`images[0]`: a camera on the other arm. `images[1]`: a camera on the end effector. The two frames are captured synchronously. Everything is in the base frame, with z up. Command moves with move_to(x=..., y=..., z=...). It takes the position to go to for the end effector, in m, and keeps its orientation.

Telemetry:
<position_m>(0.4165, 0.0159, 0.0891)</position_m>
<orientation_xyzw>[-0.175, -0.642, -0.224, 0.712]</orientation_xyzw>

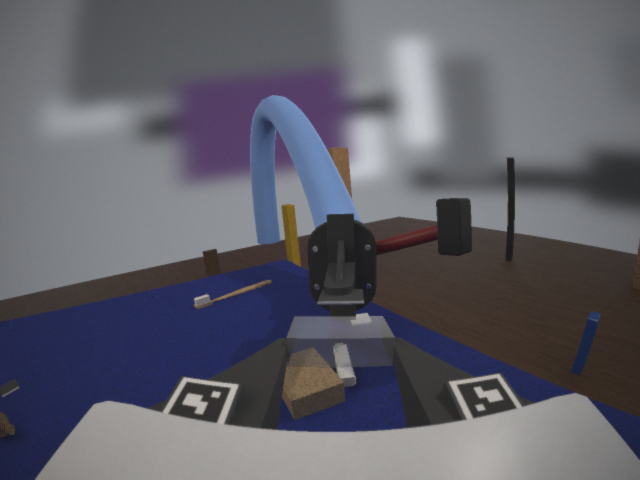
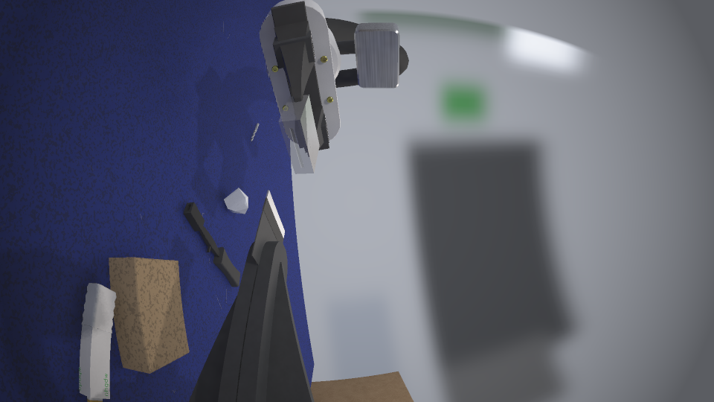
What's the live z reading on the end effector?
0.0891 m
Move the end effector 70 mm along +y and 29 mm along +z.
move_to(x=0.4165, y=0.0859, z=0.1181)
